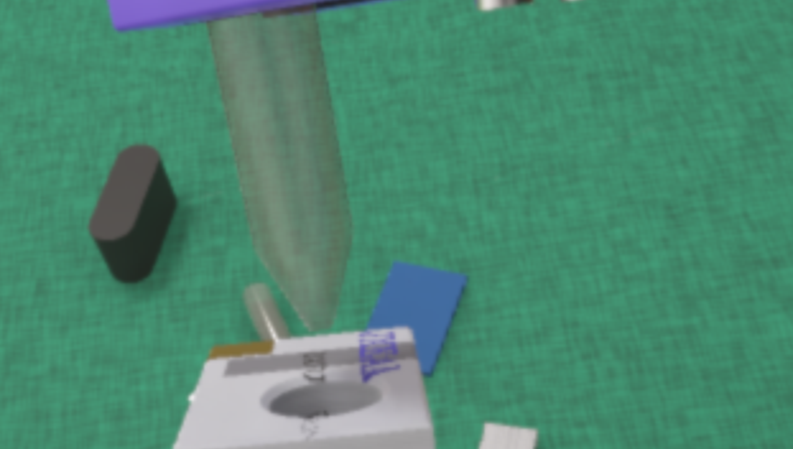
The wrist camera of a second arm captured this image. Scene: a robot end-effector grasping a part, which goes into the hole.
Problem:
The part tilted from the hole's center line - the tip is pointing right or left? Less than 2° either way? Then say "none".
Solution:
right
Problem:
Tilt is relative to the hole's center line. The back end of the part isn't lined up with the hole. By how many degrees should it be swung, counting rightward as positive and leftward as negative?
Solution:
+4°
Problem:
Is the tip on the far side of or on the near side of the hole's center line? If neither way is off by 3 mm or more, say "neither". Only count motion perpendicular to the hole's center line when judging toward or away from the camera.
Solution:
far side
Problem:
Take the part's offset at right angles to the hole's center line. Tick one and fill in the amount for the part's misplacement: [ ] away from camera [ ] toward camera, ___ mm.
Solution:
Away from camera, 4.7 mm
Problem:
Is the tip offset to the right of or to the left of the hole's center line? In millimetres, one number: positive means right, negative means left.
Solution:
0.5
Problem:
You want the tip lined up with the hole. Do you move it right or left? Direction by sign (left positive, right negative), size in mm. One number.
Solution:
0.5
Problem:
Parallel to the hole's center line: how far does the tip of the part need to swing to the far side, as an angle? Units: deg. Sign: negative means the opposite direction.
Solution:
1
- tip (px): [320, 327]
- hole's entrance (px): [325, 393]
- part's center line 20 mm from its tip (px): [292, 179]
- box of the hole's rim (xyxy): [267, 373, 381, 414]
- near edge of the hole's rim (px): [327, 413]
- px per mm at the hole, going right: 7.3
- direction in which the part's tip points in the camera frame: [0.15, 0.91, 0.39]
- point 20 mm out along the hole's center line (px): [307, 247]
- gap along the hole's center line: 7.9 mm
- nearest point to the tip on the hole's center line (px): [318, 337]
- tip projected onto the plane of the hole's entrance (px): [327, 381]
